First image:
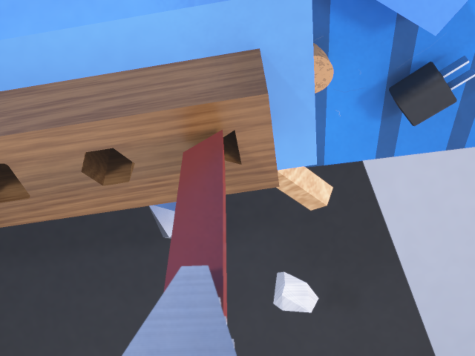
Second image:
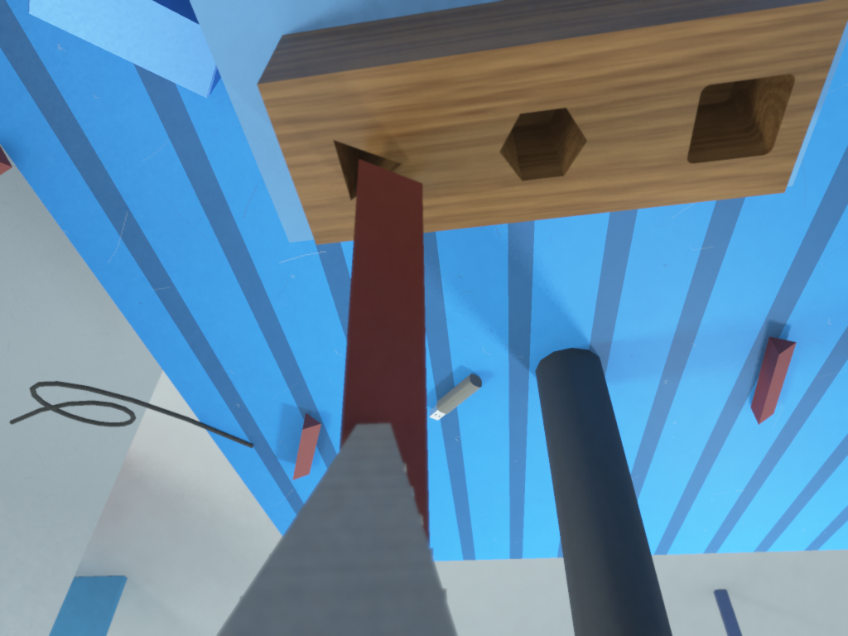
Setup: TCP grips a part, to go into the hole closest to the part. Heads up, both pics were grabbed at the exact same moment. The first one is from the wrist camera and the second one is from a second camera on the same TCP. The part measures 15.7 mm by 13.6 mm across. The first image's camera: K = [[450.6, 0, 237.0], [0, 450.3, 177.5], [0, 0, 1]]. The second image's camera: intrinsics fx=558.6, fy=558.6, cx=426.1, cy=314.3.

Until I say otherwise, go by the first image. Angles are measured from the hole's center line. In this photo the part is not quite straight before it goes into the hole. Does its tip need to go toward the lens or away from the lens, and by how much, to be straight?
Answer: Toward the lens, 12°
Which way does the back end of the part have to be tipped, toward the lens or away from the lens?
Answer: Away from the lens
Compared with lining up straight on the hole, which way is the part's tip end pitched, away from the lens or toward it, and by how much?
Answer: Away from the lens, 12°
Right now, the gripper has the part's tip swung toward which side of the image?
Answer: Right
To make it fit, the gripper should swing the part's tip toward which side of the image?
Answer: Left
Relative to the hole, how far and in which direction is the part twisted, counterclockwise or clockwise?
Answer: It's twisted 7° clockwise.
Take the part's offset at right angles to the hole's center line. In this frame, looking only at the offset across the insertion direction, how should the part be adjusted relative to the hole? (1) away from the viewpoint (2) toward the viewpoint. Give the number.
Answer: 1
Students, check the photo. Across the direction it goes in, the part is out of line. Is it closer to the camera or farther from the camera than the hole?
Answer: Closer
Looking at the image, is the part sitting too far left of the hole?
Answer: Yes
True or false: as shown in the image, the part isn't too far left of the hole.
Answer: False
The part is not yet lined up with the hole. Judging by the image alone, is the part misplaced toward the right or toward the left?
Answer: Toward the left
